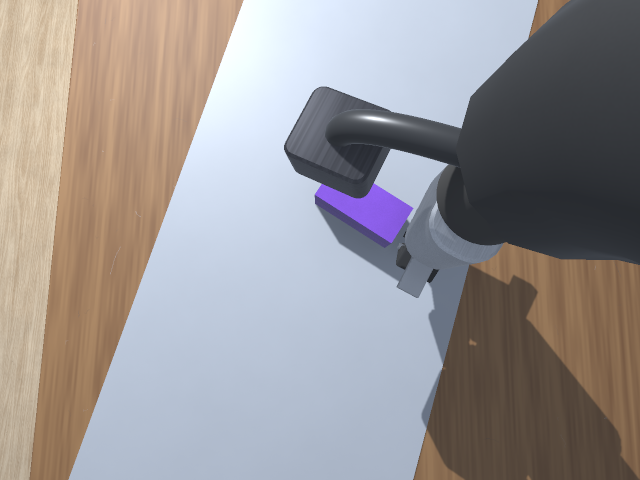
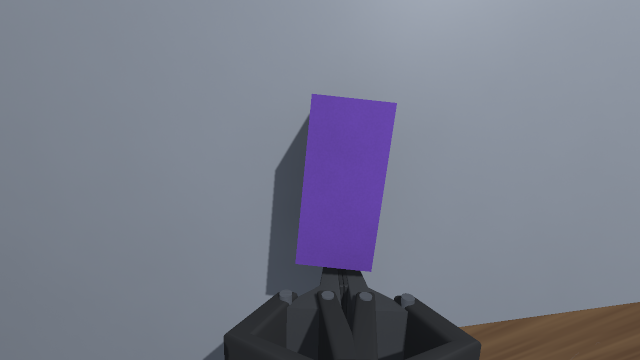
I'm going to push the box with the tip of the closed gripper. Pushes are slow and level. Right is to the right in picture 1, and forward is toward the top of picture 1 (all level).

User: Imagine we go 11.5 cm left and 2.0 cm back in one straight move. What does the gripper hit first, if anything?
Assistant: The box
